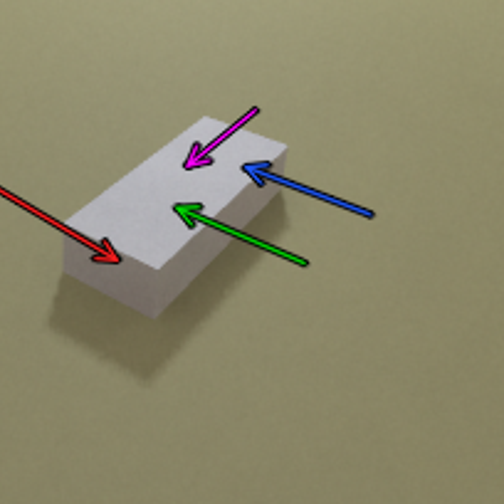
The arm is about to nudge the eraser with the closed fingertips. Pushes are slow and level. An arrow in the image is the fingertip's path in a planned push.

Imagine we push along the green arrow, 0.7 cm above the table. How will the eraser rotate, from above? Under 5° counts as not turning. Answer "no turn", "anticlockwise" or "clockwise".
clockwise
